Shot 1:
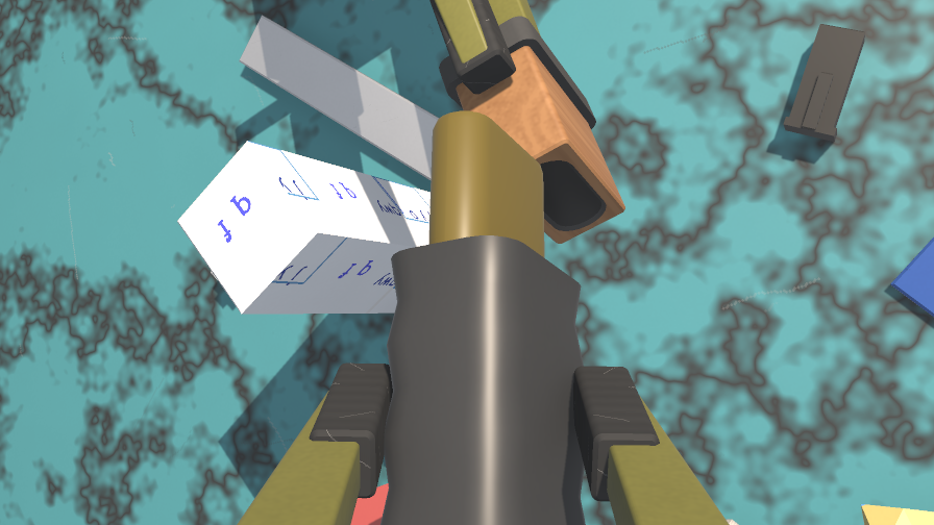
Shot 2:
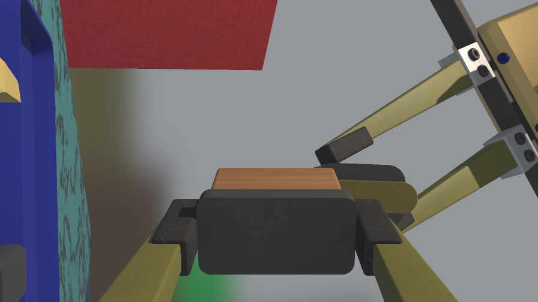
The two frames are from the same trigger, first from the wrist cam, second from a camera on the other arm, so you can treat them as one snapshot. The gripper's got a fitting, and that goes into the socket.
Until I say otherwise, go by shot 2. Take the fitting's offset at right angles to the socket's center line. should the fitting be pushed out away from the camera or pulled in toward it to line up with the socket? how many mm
pulled in toward the camera, 9 mm

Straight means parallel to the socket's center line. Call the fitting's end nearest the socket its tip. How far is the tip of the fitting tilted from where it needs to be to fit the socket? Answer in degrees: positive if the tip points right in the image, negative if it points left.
+6°

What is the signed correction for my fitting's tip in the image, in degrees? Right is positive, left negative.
-6°

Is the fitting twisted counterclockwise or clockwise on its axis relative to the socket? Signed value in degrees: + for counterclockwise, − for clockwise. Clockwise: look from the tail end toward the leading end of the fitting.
2

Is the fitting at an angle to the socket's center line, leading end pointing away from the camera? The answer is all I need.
No

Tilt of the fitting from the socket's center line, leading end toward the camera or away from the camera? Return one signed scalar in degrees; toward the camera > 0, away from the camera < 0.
18

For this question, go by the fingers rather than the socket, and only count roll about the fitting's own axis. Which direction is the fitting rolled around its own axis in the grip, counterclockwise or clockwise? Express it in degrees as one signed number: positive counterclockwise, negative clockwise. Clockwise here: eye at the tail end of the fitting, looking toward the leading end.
29
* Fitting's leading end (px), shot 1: (490, 147)
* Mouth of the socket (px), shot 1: (562, 198)
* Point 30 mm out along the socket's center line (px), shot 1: (631, 367)
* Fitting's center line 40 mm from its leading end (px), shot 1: (488, 449)
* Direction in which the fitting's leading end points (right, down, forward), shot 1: [0.01, -0.94, 0.35]
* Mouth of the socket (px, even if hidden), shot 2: (275, 193)
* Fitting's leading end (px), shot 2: (374, 196)
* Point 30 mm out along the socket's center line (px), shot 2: (275, 158)
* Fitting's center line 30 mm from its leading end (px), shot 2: (353, 193)
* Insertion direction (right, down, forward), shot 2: [0.00, 0.26, -0.97]
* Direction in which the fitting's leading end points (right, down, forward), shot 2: [0.01, -0.07, -1.00]
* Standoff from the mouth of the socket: 0.002 m
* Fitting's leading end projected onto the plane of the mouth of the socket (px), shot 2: (375, 199)
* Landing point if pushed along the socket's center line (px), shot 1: (486, 136)

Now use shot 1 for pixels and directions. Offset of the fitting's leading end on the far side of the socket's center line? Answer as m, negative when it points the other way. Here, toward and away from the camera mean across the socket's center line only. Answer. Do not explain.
-0.023

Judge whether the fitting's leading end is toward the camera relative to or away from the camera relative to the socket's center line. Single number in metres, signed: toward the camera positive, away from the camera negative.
0.023

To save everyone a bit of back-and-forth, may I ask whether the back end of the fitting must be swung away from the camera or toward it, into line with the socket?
Toward

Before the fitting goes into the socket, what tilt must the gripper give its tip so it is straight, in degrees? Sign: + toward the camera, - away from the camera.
-5°
